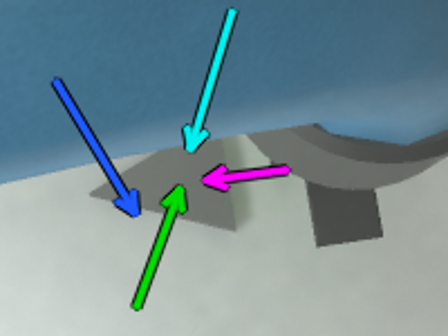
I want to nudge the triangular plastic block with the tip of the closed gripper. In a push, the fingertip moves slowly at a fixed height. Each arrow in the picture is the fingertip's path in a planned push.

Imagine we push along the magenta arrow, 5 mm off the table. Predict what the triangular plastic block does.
It slides along with almost no turn.
